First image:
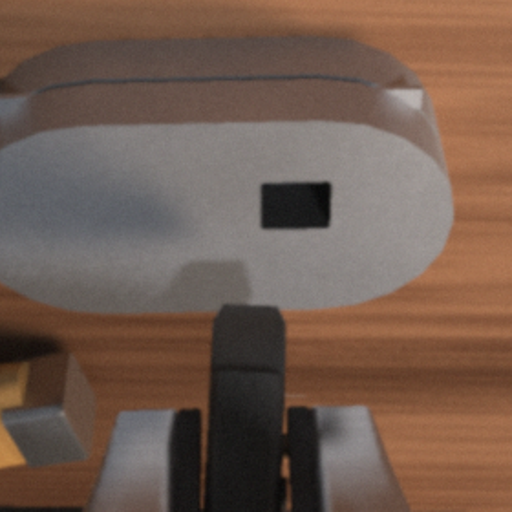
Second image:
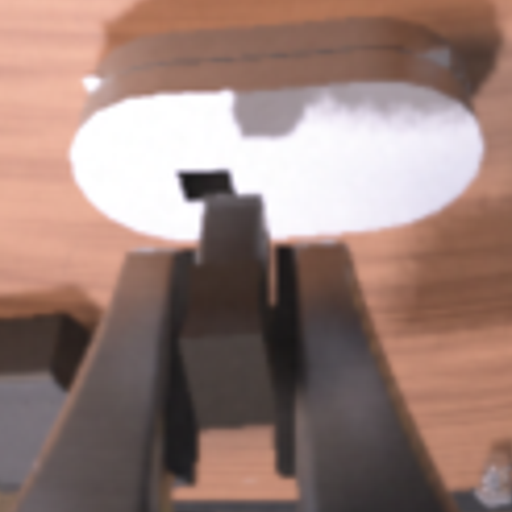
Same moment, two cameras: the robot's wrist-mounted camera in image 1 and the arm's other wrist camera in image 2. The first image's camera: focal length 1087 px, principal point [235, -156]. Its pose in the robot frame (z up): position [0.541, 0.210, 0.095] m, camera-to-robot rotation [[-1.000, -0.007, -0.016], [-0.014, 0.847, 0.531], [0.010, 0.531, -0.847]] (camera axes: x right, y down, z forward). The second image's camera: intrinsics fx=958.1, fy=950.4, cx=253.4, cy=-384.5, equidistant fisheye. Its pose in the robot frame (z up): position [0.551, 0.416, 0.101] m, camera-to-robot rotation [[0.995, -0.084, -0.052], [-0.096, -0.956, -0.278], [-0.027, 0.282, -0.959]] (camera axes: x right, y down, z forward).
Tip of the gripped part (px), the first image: [250, 312]
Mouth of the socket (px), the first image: [295, 206]
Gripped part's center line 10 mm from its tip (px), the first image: [246, 415]
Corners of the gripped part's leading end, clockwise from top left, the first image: [222, 303], [278, 306], [277, 320], [224, 318]
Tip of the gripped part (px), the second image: [237, 212]
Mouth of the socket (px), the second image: [206, 186]
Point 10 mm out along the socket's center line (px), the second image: [202, 241]
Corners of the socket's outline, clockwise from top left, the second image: [173, 169], [231, 167], [239, 201], [183, 203]
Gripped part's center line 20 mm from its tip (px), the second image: [233, 301]
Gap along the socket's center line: 9.4 mm
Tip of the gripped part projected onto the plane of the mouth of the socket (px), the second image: [239, 159]
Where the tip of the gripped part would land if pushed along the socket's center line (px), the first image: [248, 239]
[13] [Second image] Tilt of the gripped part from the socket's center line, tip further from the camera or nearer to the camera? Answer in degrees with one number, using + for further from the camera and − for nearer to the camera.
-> 21
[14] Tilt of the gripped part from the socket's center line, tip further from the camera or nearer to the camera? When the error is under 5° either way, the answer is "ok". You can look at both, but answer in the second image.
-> Further
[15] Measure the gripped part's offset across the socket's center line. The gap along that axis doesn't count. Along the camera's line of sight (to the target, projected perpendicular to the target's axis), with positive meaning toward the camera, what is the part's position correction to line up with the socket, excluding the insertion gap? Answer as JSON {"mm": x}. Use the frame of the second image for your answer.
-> {"mm": -6.4}
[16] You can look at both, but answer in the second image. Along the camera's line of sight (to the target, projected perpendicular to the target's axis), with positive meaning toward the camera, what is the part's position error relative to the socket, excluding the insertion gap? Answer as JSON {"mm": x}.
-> {"mm": 6.4}
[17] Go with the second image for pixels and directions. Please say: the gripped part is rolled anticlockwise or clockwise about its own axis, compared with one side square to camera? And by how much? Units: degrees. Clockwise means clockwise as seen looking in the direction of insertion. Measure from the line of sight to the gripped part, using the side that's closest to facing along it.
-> Unclear from this view: somewhere between 1° anticlockwise and 31° anticlockwise. A closer look or another angle would help.
